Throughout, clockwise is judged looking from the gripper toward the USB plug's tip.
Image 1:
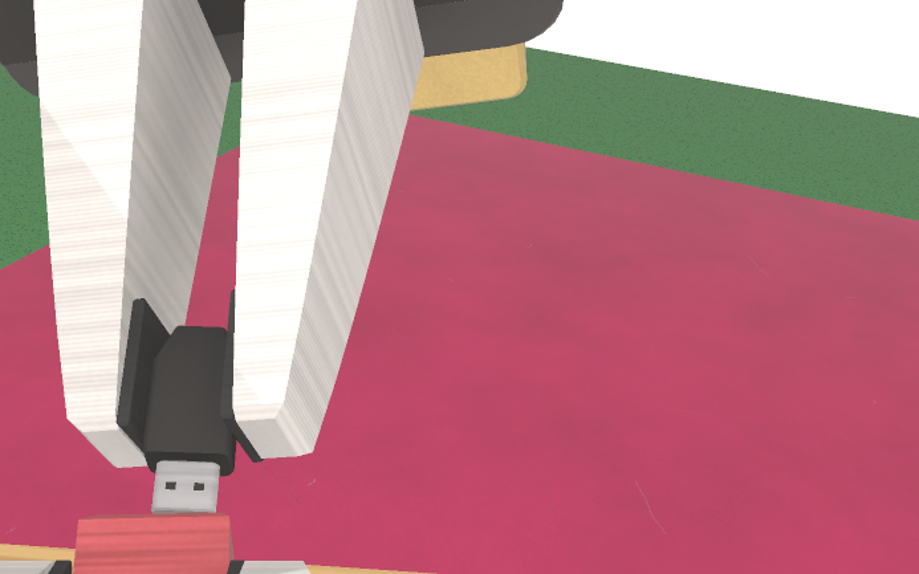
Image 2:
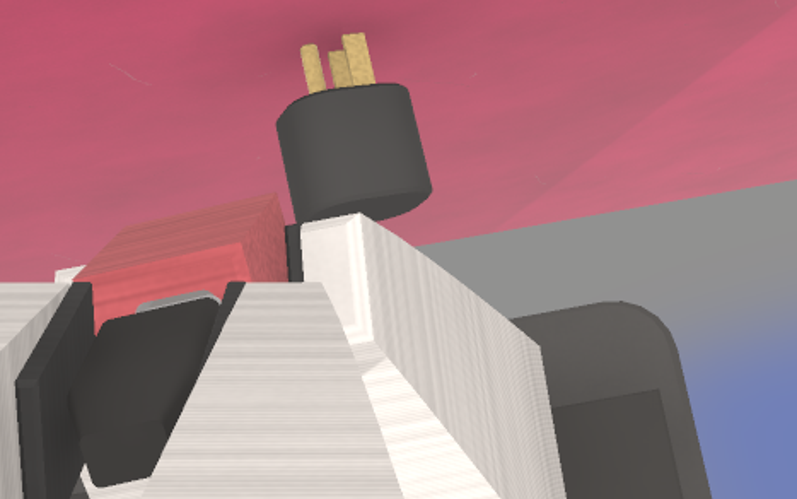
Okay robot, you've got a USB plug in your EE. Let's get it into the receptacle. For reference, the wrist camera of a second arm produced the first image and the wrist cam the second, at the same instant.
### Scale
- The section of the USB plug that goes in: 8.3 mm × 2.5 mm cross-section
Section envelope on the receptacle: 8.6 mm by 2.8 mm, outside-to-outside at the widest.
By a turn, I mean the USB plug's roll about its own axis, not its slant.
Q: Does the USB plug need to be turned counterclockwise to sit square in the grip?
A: No
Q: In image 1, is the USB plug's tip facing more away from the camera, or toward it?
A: Toward
